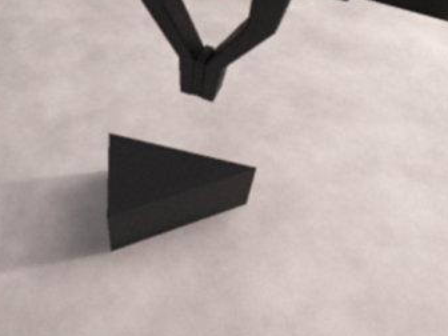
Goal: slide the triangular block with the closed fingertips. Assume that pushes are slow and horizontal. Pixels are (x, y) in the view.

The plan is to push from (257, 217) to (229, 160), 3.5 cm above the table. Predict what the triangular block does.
It slides, and turns counterclockwise by about 25° (seen from above).
